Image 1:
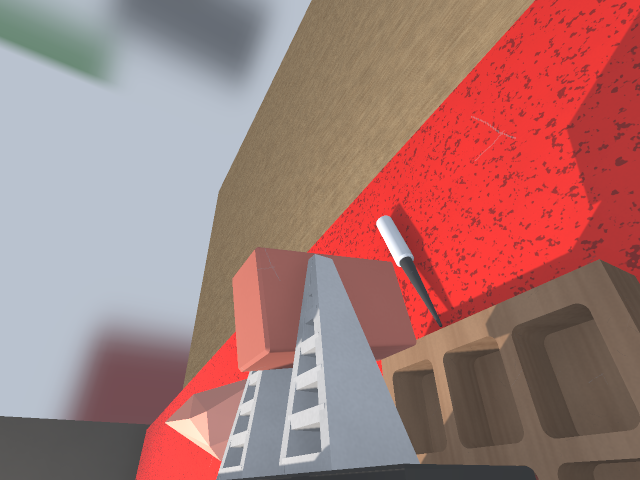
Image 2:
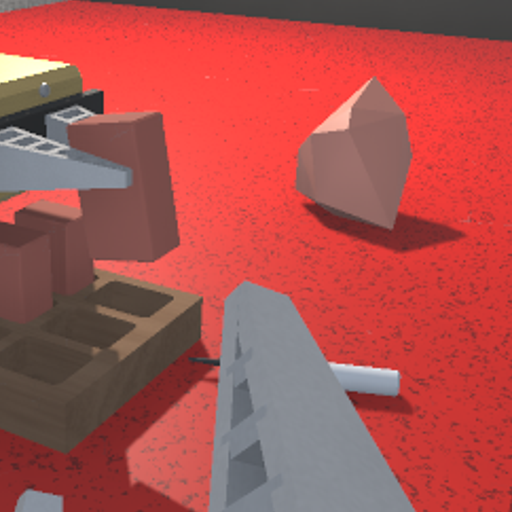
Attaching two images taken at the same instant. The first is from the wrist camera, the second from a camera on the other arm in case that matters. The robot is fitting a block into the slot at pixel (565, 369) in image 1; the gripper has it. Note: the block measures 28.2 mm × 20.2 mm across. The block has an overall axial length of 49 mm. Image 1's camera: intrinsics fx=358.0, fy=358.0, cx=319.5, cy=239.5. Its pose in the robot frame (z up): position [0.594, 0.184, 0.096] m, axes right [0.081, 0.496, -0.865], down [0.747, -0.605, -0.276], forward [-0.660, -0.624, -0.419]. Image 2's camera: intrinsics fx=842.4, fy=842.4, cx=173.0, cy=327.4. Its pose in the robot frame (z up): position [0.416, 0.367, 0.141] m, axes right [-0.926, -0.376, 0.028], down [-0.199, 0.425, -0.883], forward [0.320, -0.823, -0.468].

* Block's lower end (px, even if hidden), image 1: [385, 311]
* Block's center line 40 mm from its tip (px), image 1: [277, 309]
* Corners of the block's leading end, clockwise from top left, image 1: [360, 286], [392, 263], [416, 342], [378, 358]
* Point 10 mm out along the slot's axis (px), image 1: [544, 364]
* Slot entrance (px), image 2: [40, 359]
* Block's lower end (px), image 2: [135, 252]
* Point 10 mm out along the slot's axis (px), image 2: [39, 335]
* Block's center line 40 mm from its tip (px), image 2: [118, 144]
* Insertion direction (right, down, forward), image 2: [-0.03, 0.88, 0.47]
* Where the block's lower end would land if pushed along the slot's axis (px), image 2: [134, 340]
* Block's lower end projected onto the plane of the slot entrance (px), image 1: [462, 330]
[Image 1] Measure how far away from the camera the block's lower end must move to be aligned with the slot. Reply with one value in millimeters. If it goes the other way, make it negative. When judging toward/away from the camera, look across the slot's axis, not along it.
-37.5
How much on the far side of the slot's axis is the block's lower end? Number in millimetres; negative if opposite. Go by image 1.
37.5
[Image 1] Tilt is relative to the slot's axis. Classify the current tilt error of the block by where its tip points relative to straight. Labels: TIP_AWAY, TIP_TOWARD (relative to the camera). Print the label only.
TIP_AWAY
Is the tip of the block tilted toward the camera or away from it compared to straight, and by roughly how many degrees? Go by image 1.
Away from the camera, 5°
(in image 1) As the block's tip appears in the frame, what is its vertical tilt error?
Tip tilted up
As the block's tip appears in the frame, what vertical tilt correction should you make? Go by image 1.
Tip tilted down
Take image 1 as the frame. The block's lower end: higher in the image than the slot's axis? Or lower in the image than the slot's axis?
Higher
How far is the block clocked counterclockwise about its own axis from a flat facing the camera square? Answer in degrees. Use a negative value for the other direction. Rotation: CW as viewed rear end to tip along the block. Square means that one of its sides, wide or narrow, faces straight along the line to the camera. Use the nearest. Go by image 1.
21
